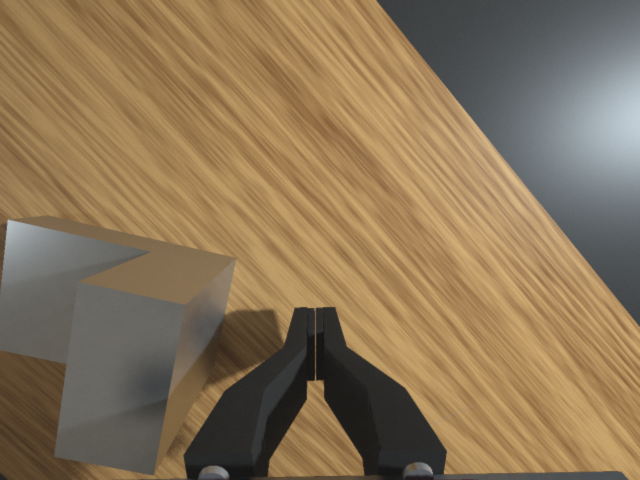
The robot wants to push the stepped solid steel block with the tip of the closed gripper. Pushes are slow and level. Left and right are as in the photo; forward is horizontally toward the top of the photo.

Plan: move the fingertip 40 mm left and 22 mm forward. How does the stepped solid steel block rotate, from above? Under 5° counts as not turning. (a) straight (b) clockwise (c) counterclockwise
c
